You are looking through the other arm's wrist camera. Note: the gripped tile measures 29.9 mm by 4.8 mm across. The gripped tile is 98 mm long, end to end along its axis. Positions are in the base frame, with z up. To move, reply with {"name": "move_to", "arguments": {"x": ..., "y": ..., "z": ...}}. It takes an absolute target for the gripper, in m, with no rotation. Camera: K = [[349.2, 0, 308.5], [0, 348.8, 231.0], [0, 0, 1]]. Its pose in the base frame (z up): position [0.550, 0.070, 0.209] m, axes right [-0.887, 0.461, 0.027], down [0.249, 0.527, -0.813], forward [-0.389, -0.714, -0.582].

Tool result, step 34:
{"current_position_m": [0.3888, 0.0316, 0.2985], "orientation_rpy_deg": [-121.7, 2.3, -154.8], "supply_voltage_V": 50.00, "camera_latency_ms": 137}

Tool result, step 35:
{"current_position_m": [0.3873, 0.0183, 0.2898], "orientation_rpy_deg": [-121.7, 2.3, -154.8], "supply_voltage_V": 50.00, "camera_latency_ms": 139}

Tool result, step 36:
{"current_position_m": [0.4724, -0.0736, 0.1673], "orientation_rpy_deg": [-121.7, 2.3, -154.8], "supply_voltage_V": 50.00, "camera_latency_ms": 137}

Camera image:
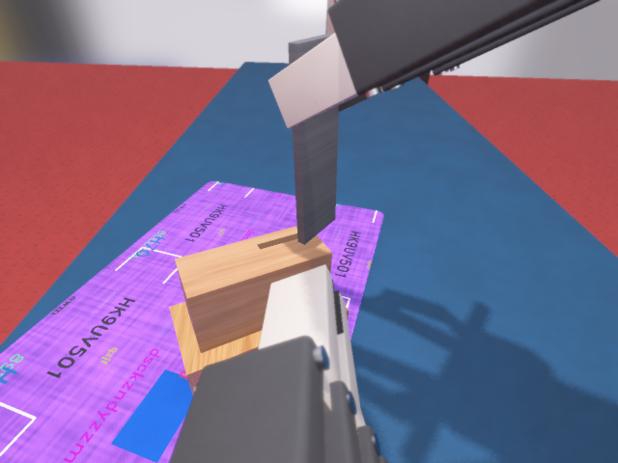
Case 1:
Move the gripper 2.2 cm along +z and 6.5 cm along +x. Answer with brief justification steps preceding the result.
Now at [0.4724, -0.0736, 0.1673]
Move by [0.0650, 0.0000, 0.0220]
x: 0.4724 + 0.0650 = 0.5374
y: -0.0736 + 0.0000 = -0.0736
z: 0.1673 + 0.0220 = 0.1893
So: {"name": "move_to", "arguments": {"x": 0.5374, "y": -0.0736, "z": 0.1893}}
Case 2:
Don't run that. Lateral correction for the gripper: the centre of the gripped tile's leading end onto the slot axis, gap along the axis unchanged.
{"name": "move_to", "arguments": {"x": 0.4893, "y": -0.0854, "z": 0.1673}}
